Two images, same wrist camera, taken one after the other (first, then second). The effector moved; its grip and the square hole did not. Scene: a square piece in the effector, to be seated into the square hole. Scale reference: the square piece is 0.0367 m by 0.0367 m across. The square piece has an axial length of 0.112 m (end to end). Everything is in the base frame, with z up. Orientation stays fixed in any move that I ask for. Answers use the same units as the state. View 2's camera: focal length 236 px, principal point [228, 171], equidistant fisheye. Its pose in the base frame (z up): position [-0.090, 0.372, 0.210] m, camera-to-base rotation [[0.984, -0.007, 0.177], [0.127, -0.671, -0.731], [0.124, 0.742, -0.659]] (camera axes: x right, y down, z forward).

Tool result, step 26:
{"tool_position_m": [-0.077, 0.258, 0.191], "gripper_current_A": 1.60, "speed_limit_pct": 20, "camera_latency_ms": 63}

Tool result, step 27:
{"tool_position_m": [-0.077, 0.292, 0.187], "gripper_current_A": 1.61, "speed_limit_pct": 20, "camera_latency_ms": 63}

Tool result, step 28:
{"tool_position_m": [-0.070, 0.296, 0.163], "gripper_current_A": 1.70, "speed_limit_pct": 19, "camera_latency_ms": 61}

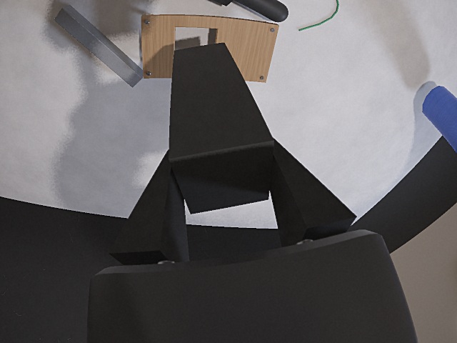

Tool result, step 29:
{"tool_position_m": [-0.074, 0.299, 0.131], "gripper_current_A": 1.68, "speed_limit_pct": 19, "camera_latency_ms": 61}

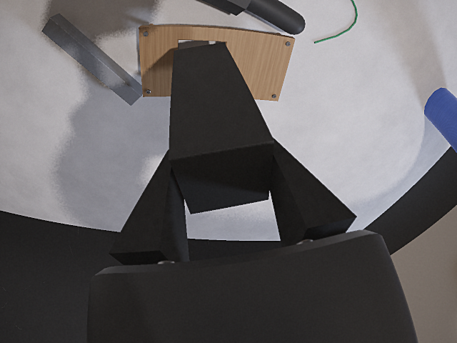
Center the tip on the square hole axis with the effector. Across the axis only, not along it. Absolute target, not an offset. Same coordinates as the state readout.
[-0.075, 0.299, 0.131]
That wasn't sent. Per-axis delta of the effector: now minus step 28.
[-0.004, 0.003, -0.032]
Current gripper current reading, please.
1.68 A
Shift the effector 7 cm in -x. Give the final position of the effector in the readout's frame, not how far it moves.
[-0.144, 0.299, 0.131]
